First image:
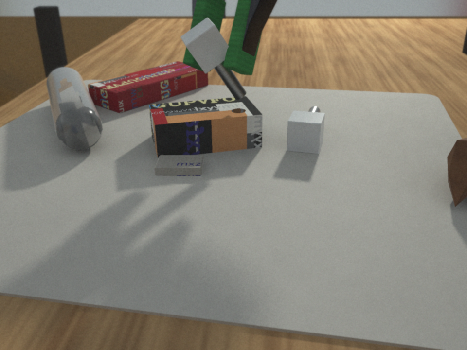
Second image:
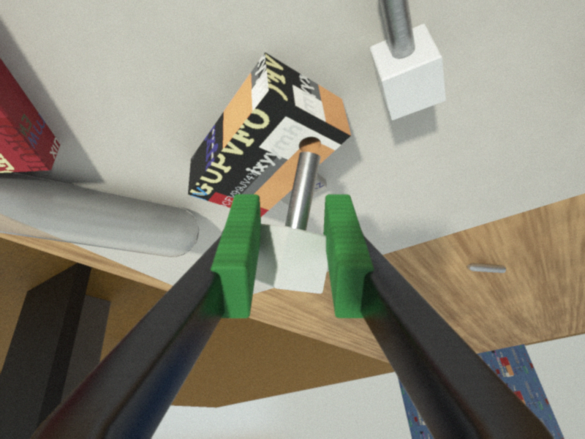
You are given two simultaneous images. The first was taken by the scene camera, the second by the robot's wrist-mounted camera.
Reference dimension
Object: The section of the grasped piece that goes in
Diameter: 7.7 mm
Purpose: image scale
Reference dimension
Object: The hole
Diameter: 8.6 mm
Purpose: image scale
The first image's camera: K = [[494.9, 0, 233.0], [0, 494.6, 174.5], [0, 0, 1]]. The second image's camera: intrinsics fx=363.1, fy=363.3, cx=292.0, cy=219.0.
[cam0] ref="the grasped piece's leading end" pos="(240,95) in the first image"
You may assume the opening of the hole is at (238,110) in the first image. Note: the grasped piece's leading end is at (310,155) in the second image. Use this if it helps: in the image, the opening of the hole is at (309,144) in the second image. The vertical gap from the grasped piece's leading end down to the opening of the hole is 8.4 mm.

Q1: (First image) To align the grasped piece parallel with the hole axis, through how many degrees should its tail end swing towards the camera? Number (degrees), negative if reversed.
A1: -13

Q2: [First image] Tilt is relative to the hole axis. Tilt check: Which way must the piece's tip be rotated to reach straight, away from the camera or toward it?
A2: The tip must be rotated 13° toward the camera.

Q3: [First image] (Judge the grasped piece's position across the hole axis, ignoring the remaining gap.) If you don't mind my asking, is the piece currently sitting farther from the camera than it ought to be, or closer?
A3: farther

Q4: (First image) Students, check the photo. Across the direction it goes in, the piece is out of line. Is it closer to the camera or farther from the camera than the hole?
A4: Farther

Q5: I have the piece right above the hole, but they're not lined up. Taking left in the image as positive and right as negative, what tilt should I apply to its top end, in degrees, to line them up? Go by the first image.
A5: -30°

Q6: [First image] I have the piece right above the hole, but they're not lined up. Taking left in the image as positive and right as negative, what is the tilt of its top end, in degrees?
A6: 30°

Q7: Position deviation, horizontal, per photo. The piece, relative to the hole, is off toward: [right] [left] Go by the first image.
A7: Right

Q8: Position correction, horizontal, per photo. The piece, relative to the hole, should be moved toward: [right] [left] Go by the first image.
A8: Left
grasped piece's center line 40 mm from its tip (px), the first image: (203,40)
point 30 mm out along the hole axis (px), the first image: (238,60)
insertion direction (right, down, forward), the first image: [0.01, 0.90, 0.45]
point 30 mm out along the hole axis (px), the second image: (320,210)
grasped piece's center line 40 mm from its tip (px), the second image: (287,266)
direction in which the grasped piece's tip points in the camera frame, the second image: [0.20, -0.98, 0.08]
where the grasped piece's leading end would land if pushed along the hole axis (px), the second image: (307,138)
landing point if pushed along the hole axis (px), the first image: (240,108)

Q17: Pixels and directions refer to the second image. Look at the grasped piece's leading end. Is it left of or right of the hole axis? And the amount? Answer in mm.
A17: left, 1 mm
